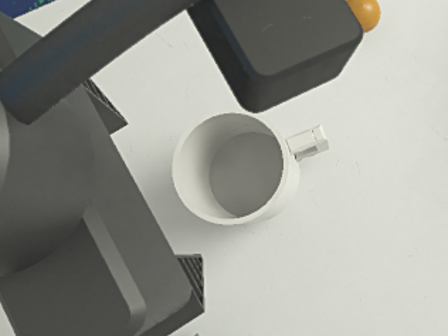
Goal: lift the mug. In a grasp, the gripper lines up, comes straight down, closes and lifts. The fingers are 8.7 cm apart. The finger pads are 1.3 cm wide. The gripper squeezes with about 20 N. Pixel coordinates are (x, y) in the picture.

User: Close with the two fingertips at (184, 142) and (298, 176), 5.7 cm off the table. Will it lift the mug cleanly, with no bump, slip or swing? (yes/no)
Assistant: yes
